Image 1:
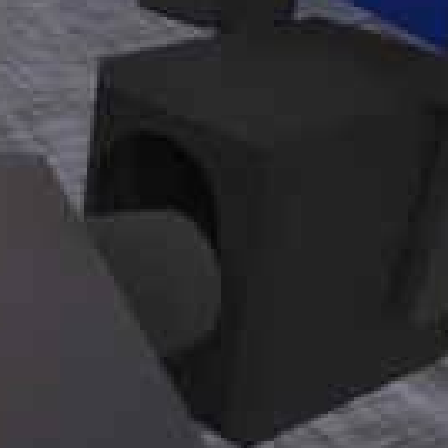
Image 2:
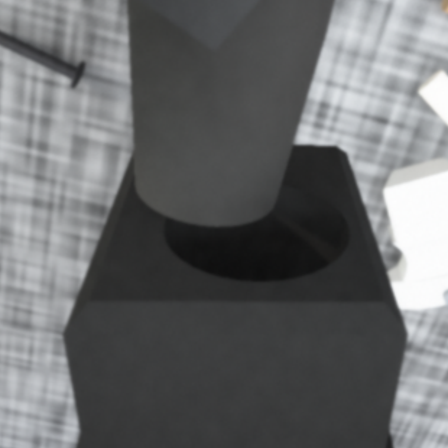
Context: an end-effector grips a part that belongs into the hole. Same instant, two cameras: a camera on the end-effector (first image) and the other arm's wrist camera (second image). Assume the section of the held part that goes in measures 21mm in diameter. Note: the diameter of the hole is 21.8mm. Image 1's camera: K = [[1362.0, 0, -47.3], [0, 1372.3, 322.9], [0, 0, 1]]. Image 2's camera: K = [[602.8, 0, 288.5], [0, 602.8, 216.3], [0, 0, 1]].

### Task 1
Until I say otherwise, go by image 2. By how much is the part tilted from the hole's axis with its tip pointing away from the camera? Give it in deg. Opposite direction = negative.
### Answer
1
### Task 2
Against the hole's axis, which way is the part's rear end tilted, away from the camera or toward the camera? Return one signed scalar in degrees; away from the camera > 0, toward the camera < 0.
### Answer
-1
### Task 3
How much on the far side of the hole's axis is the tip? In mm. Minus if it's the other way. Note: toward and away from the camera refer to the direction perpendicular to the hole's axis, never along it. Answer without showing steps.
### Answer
5.7
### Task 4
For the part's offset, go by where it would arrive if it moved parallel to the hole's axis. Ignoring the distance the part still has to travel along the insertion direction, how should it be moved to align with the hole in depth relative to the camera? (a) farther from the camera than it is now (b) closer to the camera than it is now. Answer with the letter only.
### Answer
b
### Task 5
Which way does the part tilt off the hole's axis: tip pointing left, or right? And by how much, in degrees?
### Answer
Left, 7°
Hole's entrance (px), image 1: (153, 216)
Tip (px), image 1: (173, 278)
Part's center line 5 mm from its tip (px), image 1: (142, 285)
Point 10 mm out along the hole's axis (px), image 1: (97, 233)
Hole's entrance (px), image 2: (257, 226)
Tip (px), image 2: (207, 188)
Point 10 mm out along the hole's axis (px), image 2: (260, 148)
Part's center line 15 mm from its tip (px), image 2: (222, 70)
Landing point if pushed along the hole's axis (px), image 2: (207, 201)
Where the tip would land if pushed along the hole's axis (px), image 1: (183, 274)
